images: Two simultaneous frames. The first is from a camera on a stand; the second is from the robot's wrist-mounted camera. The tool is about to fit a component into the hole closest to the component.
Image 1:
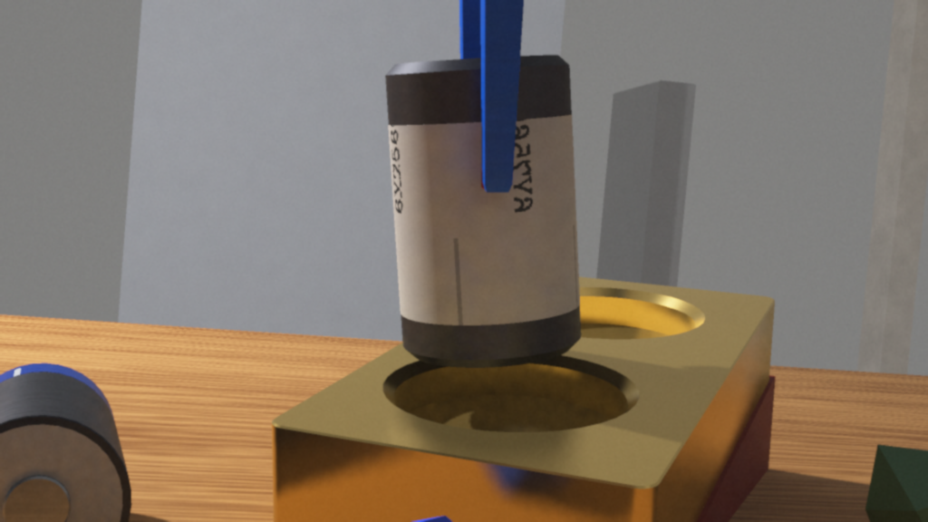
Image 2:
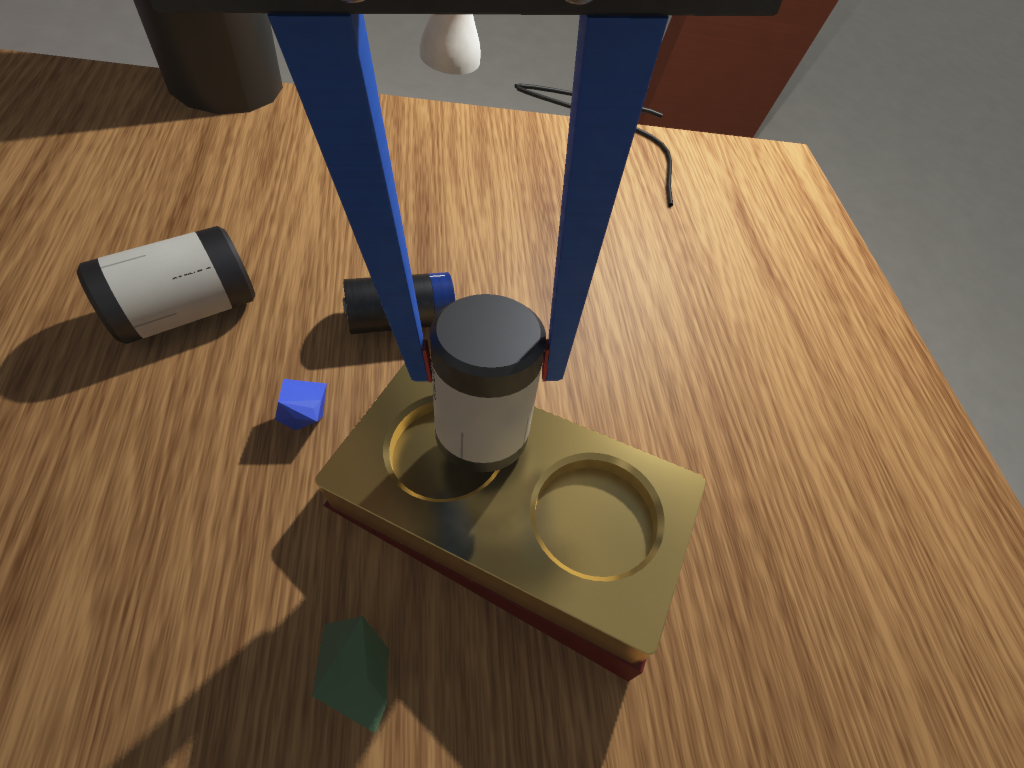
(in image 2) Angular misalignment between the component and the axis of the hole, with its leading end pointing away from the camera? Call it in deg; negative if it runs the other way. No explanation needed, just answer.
-3
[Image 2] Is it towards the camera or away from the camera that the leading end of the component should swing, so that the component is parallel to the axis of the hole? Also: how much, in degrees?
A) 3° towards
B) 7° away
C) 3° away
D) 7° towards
C
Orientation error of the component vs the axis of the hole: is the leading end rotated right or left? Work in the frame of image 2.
Left
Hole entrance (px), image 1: (510, 387)
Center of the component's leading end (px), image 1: (492, 348)
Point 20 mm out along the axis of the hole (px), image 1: (513, 284)
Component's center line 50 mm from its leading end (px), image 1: (478, 97)
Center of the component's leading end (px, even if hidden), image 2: (481, 434)
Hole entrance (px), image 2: (445, 443)
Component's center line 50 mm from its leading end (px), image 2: (487, 344)
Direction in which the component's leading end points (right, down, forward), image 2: [-0.08, 0.64, 0.77]
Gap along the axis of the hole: 3 mm
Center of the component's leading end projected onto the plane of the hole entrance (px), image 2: (482, 438)
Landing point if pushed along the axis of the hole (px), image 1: (491, 364)
